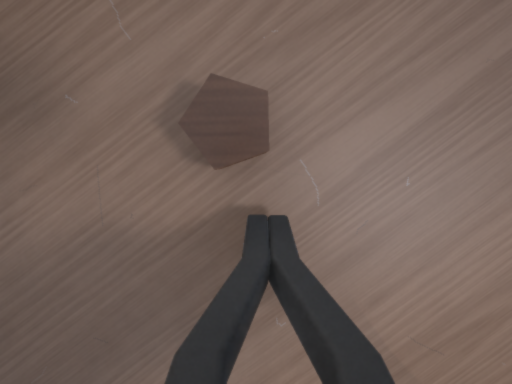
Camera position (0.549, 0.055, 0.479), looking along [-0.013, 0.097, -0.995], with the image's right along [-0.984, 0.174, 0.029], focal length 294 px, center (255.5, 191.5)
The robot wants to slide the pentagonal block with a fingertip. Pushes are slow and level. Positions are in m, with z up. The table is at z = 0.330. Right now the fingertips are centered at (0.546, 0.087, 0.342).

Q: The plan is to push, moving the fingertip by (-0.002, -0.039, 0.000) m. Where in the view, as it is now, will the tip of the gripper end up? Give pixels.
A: (257, 145)

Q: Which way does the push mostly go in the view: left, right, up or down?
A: up

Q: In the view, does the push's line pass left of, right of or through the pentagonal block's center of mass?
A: Right of it

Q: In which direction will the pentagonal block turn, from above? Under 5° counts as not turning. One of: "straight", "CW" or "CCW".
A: CCW

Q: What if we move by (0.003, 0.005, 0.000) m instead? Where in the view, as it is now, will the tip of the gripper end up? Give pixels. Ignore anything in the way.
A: (262, 239)

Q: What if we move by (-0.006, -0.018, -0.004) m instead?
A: (271, 189)
